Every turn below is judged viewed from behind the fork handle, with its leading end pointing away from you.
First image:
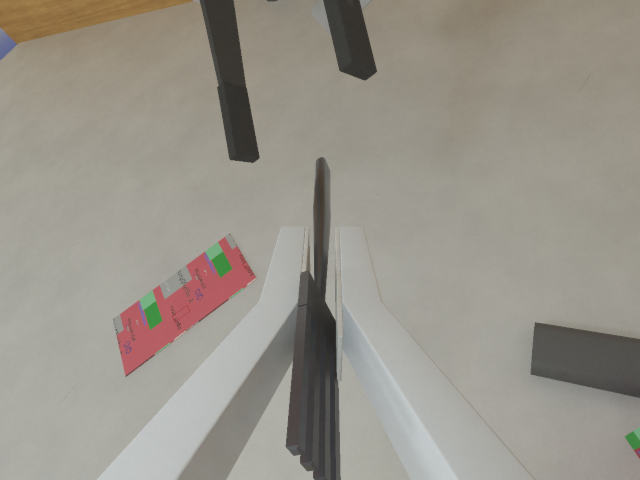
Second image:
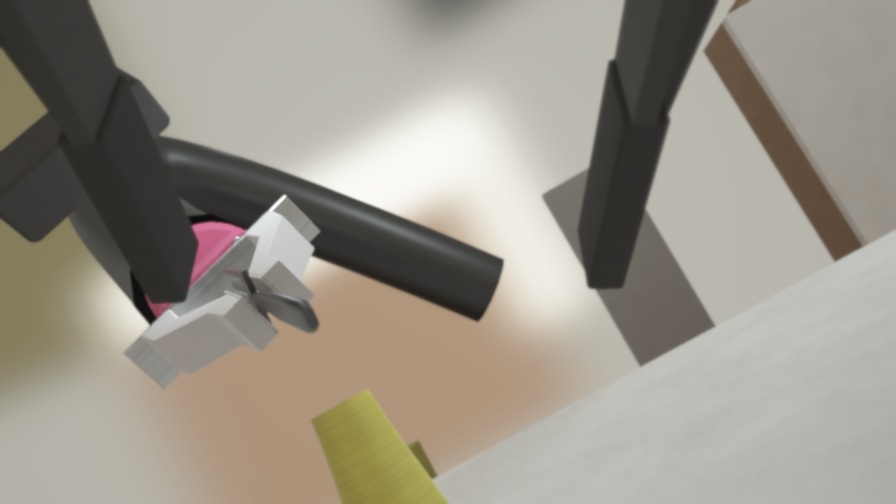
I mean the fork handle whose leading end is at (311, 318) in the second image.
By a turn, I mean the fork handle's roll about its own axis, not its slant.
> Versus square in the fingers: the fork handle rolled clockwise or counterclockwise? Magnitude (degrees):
counterclockwise, 21 degrees

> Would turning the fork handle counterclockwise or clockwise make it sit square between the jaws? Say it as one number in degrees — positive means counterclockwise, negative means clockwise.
-21
